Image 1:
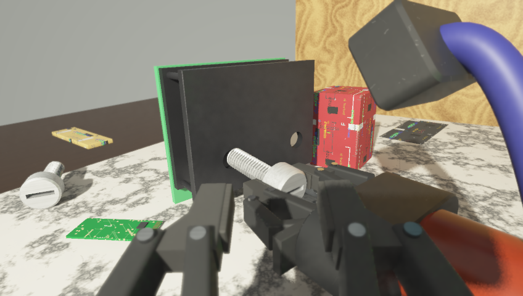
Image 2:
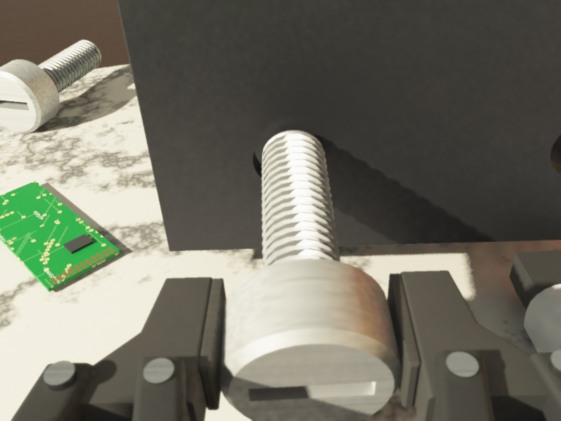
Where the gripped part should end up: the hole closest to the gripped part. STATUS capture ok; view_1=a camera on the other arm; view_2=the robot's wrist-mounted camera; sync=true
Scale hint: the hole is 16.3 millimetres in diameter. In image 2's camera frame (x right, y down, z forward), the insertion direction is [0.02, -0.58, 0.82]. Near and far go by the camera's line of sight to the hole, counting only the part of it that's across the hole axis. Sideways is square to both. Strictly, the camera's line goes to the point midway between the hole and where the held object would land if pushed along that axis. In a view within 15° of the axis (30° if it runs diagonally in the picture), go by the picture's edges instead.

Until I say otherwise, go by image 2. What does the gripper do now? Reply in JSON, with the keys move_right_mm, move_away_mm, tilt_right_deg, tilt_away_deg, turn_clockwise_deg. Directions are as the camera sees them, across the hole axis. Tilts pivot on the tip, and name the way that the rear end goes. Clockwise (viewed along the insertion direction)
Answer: {"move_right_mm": -2.1, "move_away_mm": 2.1, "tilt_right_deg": -3, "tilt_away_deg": -7, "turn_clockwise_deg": 0}
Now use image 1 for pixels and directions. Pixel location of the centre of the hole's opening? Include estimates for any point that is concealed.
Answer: (231, 159)
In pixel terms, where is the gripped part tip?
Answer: (234, 156)
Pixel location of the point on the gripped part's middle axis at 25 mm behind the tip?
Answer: (254, 168)
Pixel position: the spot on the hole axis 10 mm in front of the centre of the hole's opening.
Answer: (238, 162)
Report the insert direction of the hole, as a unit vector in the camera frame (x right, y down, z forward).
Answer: [-0.63, -0.24, 0.74]
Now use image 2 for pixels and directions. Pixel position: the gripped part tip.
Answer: (293, 155)
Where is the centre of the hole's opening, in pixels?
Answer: (284, 160)
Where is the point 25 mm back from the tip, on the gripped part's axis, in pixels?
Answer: (298, 223)
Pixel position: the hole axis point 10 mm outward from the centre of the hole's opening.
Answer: (284, 181)
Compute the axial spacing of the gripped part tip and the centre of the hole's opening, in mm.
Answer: 1.1
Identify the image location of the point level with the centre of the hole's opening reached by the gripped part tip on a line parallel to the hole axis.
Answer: (292, 152)
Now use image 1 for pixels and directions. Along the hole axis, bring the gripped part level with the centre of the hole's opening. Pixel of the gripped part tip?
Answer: (233, 156)
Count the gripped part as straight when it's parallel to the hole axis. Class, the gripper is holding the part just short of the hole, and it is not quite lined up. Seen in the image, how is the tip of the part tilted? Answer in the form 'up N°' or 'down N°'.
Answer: up 4°
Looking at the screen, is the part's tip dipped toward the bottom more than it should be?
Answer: No
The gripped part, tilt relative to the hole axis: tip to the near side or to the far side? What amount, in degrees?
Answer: 6 deg to the near side
